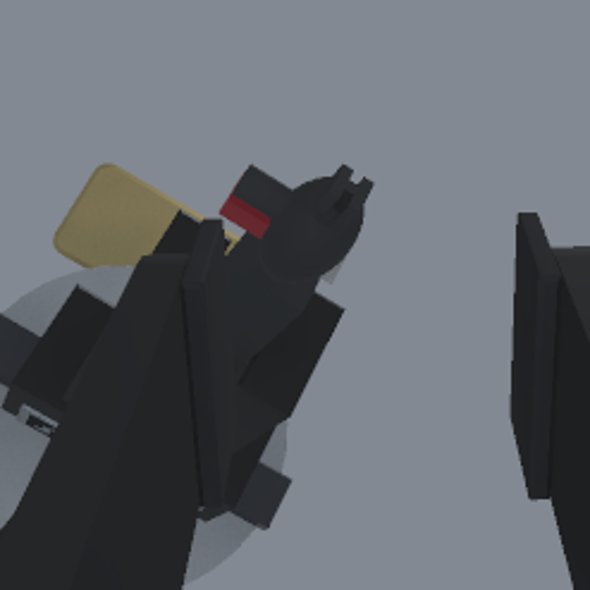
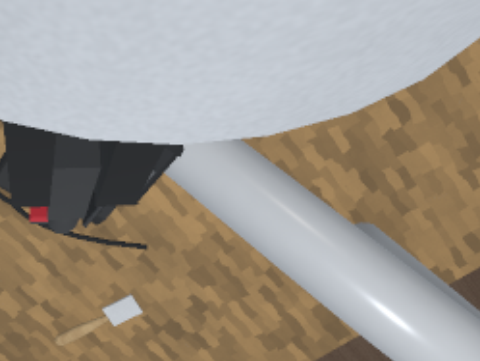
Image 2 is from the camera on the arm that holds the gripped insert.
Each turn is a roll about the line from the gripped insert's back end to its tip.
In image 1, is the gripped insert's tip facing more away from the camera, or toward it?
toward
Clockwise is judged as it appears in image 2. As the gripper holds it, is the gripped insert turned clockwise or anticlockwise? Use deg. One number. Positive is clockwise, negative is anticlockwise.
0
